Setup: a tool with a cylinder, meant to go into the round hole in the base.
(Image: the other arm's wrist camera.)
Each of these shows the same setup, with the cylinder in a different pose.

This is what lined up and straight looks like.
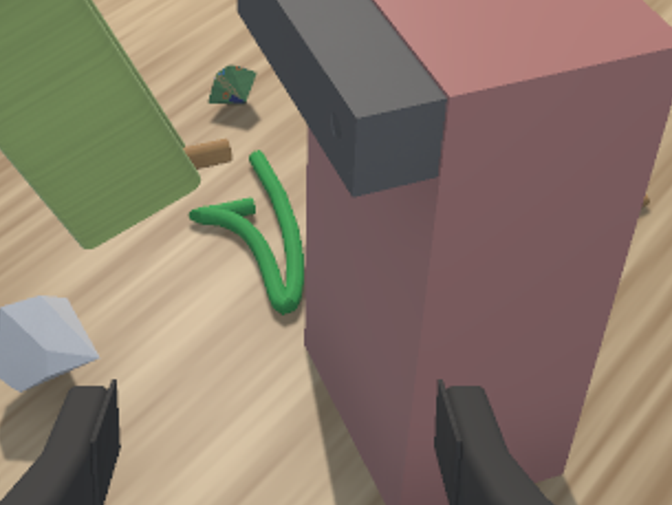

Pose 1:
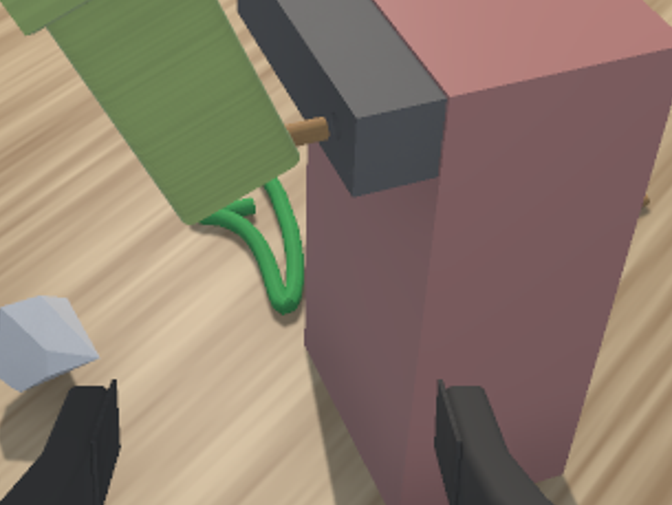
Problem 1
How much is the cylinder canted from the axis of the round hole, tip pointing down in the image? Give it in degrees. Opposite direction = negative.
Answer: 0
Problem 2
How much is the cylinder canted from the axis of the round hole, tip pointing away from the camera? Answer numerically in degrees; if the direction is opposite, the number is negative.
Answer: 0
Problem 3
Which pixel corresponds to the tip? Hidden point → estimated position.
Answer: (324, 128)
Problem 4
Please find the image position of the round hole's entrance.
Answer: (335, 126)

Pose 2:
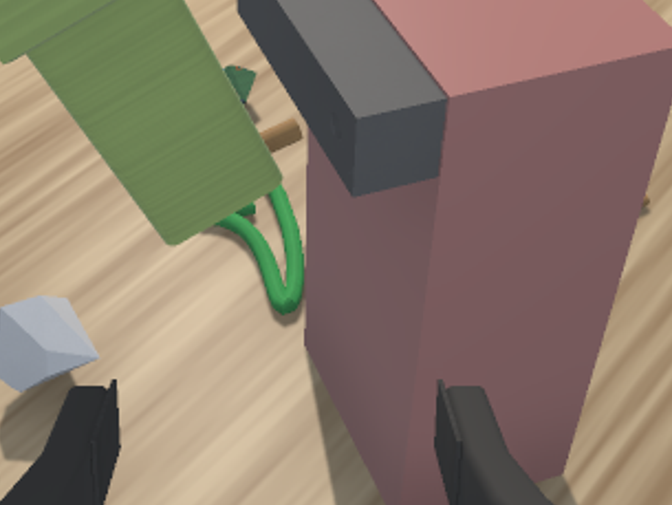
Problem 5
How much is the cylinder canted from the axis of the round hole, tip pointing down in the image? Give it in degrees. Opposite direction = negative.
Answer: -11
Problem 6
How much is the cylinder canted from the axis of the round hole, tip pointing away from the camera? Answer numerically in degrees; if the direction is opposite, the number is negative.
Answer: -1
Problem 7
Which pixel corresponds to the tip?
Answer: (297, 128)
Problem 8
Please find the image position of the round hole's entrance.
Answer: (335, 126)

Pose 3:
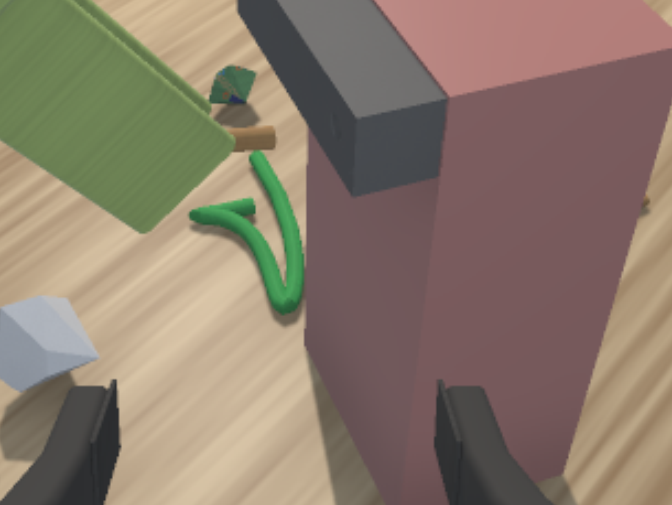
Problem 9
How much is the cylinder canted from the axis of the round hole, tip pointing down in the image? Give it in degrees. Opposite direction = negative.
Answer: +8
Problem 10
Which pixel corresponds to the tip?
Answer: (273, 137)
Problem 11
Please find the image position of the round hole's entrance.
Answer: (335, 126)

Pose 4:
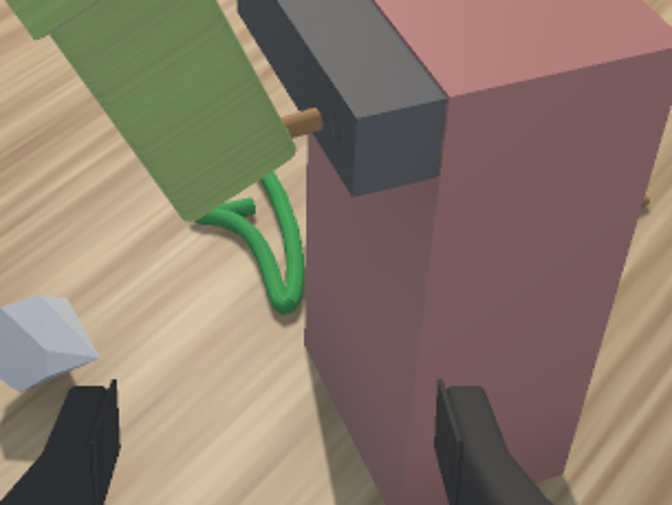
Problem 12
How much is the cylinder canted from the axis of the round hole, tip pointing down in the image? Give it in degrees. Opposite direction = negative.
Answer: -3
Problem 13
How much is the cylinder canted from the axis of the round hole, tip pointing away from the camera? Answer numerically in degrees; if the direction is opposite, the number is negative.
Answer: +3
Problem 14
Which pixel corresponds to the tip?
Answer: (317, 119)
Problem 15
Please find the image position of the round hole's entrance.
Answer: (335, 126)

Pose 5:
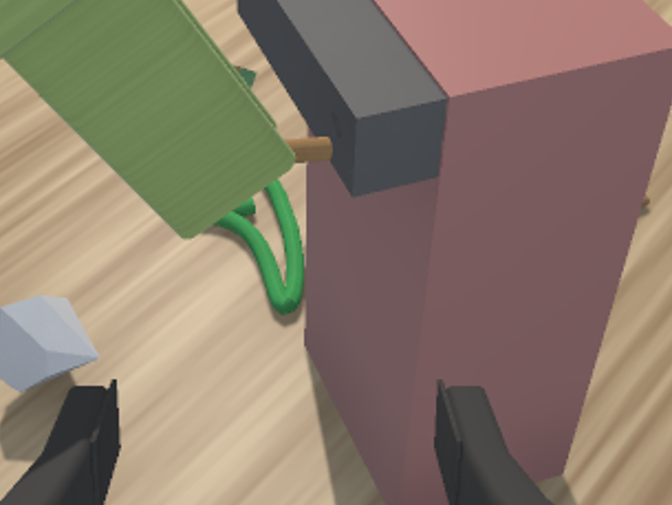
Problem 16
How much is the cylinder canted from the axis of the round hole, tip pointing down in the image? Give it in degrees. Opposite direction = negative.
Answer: +8
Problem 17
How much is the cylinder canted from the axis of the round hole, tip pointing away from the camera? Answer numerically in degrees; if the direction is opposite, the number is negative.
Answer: +8
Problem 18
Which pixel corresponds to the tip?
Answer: (327, 148)
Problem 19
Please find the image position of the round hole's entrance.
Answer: (335, 126)

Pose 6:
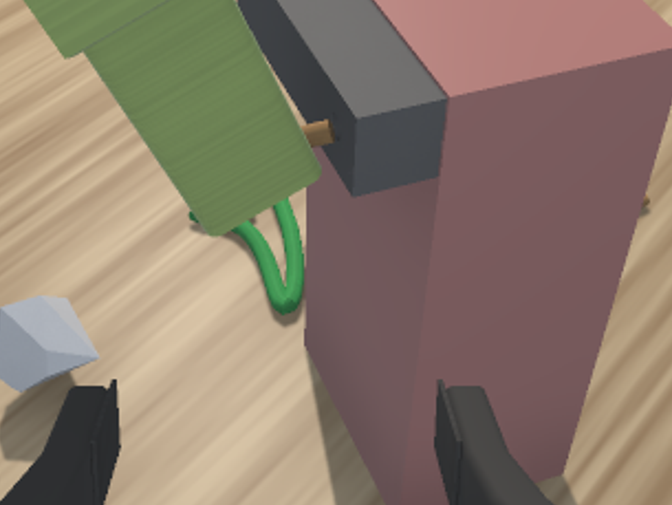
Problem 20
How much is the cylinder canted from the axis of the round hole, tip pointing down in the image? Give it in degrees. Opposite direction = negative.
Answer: -1
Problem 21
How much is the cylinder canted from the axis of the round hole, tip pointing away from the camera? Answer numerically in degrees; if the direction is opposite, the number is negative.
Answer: -30
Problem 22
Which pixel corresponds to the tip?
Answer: (331, 130)
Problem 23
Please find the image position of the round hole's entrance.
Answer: (335, 126)

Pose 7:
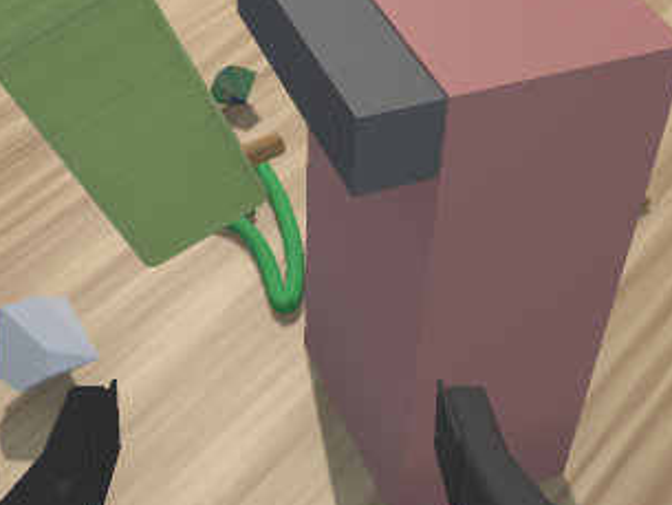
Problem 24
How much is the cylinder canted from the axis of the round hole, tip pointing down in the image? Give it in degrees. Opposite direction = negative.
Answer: -9
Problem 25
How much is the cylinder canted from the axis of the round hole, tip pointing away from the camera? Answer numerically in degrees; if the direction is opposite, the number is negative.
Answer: +12
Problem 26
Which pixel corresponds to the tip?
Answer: (278, 142)
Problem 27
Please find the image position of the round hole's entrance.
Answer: (335, 126)
